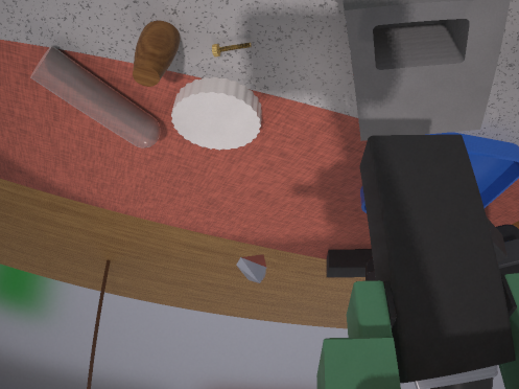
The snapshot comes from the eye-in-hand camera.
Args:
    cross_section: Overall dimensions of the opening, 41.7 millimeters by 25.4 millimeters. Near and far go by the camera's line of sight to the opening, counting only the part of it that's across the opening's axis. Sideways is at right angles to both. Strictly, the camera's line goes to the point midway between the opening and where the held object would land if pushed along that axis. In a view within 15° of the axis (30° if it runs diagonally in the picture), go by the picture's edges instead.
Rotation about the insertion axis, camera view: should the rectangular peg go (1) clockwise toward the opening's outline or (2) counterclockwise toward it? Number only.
2

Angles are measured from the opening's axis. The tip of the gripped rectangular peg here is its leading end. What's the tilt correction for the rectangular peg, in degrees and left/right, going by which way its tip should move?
2.7° right

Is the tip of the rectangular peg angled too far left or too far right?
Too far left

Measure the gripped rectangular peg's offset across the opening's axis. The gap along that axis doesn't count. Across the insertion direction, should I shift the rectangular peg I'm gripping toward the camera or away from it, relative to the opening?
I should shift it toward the camera.

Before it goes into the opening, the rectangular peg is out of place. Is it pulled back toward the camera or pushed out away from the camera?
Pushed out

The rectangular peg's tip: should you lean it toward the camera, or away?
away

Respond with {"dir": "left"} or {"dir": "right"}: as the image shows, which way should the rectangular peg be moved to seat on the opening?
{"dir": "right"}
